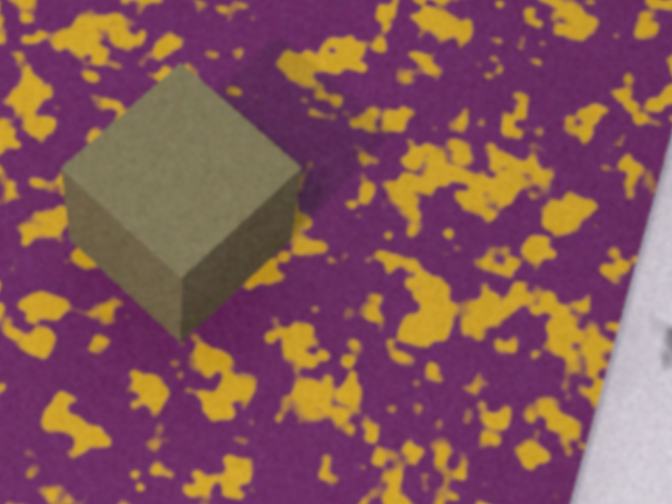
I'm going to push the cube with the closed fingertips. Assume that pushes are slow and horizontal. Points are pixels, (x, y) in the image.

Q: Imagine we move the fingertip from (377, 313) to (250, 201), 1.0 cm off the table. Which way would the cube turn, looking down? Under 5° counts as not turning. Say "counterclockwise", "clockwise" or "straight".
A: counterclockwise
